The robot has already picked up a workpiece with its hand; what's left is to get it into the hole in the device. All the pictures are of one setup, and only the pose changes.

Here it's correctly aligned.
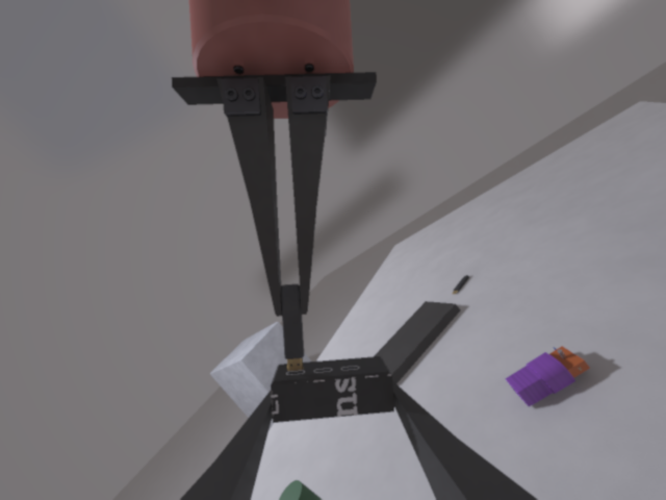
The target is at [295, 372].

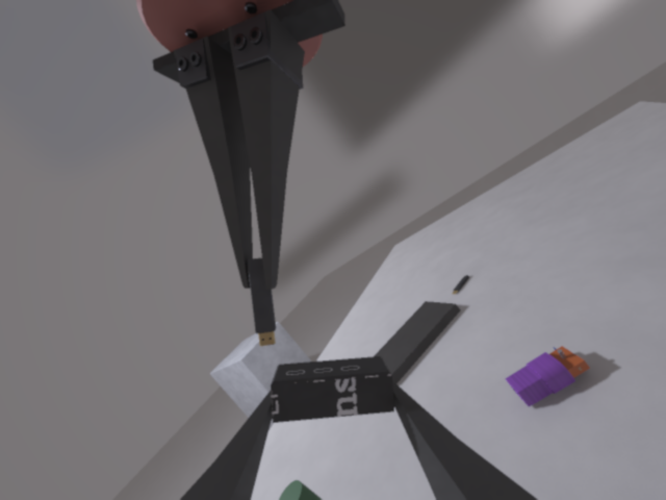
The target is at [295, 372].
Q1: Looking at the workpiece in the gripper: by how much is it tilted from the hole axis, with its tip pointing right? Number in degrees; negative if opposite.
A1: +3
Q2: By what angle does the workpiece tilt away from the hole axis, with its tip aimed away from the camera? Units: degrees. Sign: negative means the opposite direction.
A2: -2
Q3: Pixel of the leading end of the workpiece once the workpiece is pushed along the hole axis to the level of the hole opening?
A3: [269, 376]
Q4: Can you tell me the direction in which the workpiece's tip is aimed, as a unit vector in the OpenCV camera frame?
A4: [0.12, 0.99, -0.03]
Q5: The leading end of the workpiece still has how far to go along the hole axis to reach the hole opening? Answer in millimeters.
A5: 16.8 mm

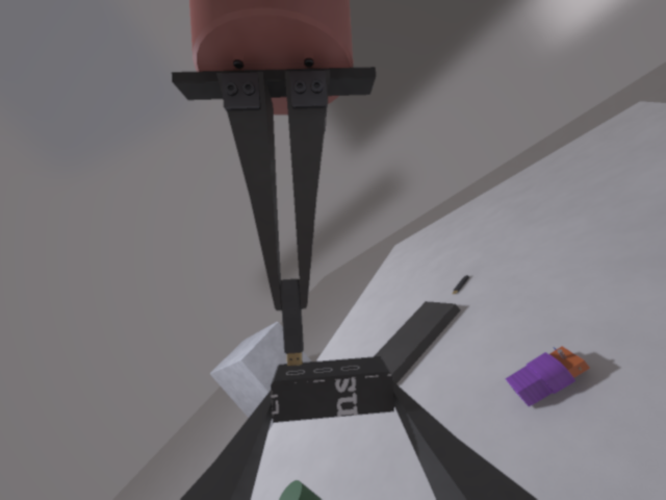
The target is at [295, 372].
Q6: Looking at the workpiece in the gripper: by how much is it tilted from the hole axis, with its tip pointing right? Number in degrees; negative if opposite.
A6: 0
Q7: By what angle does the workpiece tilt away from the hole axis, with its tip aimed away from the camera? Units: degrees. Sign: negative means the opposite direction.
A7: 0
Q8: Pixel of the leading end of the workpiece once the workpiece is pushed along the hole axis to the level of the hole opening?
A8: [295, 372]
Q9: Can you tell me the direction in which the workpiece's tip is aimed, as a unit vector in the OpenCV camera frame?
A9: [0.06, 1.00, 0.00]
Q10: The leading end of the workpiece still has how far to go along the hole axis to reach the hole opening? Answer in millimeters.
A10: 4.3 mm

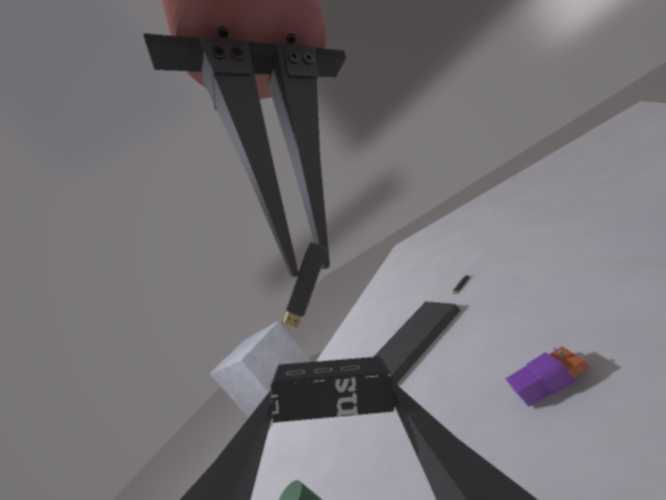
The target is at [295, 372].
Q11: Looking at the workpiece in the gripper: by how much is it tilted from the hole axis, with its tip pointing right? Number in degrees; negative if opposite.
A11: -21
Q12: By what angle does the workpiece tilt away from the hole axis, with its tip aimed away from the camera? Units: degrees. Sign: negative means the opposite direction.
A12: +9
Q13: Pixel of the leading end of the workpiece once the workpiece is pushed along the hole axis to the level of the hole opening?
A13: [293, 371]
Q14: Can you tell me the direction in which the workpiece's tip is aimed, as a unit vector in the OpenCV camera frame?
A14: [-0.33, 0.94, 0.09]
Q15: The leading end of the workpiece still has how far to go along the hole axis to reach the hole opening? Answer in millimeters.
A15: 25.5 mm

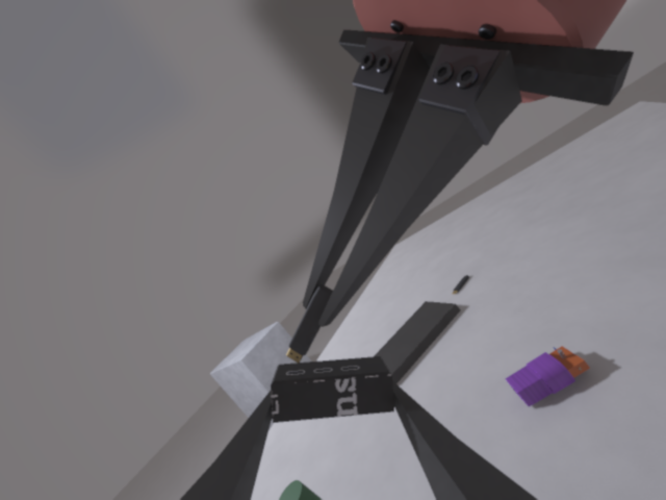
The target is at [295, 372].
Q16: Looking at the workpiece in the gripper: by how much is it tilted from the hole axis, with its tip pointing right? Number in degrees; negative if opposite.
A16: -24
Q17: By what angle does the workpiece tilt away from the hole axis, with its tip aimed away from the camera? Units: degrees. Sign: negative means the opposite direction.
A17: +25
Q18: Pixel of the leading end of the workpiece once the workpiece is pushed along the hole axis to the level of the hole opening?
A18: [293, 372]
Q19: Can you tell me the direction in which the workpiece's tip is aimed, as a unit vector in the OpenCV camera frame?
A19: [-0.42, 0.85, 0.31]
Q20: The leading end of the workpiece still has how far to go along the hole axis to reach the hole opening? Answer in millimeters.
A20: 7.2 mm

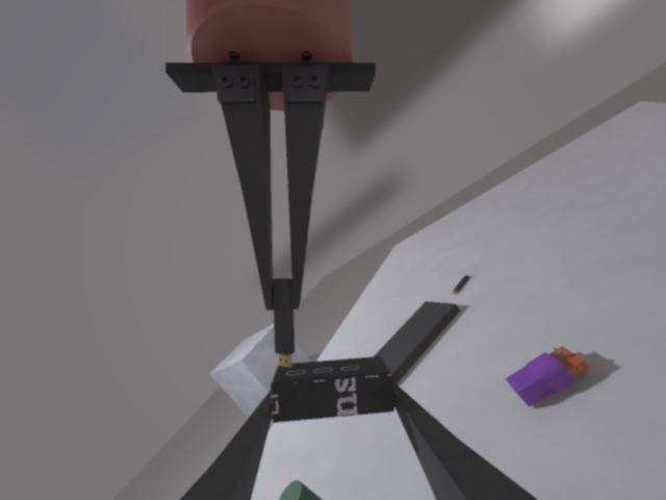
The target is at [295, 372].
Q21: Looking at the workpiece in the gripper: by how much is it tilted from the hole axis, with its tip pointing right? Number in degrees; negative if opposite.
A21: -1
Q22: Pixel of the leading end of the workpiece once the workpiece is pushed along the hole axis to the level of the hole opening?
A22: [285, 376]
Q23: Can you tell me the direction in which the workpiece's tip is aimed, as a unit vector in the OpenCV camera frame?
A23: [0.03, 1.00, 0.00]
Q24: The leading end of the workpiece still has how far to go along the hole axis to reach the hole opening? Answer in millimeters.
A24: 5.4 mm

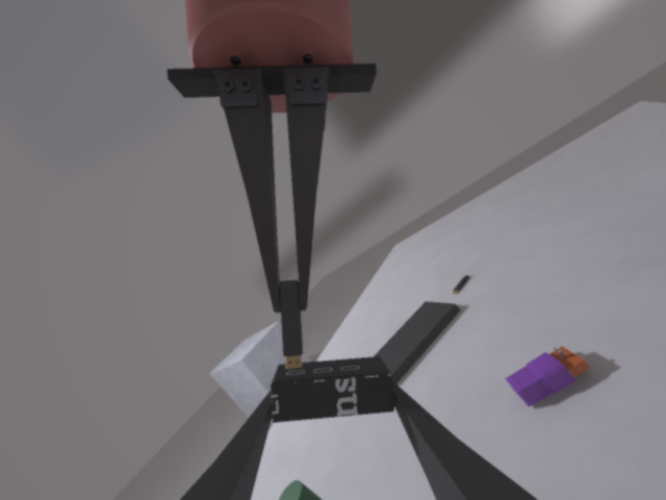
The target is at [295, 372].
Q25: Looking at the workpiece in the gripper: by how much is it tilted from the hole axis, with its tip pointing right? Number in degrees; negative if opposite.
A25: 0
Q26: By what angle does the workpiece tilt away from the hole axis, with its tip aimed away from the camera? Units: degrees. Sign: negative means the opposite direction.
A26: 0
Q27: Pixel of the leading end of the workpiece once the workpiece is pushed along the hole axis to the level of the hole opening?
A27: [294, 375]
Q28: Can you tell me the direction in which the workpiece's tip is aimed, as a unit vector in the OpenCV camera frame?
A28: [0.06, 1.00, 0.00]
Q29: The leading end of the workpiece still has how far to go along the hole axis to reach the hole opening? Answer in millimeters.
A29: 4.0 mm

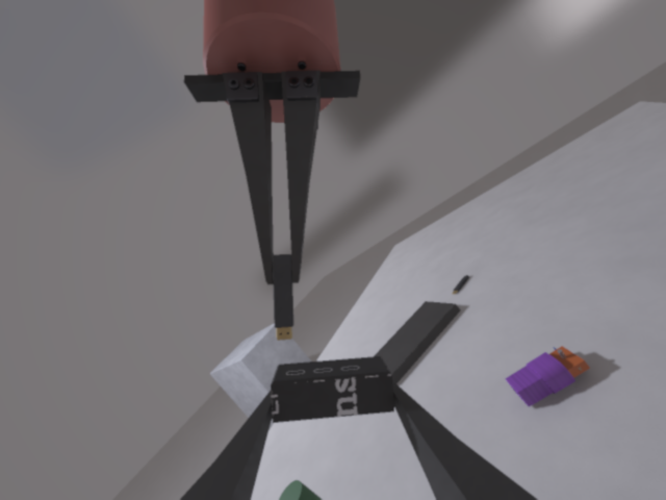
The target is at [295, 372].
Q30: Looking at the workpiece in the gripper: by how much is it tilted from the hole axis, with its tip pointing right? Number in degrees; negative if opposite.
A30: -2
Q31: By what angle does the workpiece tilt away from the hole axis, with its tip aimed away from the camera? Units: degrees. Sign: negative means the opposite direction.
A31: -1
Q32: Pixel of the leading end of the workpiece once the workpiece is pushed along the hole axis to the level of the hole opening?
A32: [286, 372]
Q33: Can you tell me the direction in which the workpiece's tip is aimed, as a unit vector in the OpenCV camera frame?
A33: [0.03, 1.00, -0.01]
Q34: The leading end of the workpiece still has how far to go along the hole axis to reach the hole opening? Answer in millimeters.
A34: 18.0 mm
